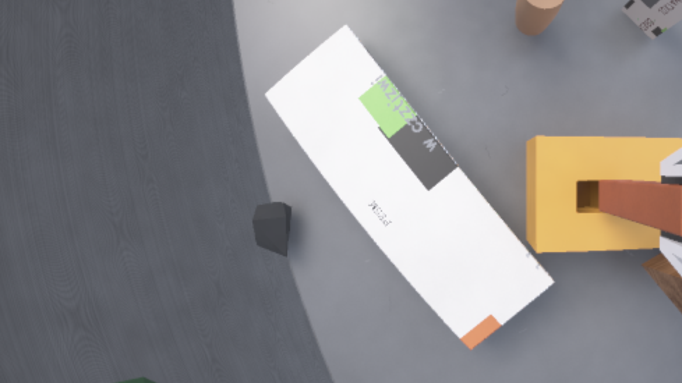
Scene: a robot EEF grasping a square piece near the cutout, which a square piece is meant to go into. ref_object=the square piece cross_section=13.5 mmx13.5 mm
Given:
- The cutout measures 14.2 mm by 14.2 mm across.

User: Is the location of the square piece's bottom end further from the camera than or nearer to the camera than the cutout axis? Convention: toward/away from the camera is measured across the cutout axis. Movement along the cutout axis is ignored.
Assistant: Further

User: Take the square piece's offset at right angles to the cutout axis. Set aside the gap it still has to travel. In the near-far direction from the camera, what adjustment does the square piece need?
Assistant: Move it nearer the camera.

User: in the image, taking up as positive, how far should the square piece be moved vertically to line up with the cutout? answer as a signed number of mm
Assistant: -2 mm

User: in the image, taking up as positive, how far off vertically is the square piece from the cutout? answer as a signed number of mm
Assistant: +2 mm
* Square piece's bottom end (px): (613, 195)
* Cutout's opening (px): (592, 196)
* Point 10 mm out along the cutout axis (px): (598, 198)
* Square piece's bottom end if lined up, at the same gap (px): (595, 197)
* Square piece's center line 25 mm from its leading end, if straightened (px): (632, 198)
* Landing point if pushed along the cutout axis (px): (611, 194)
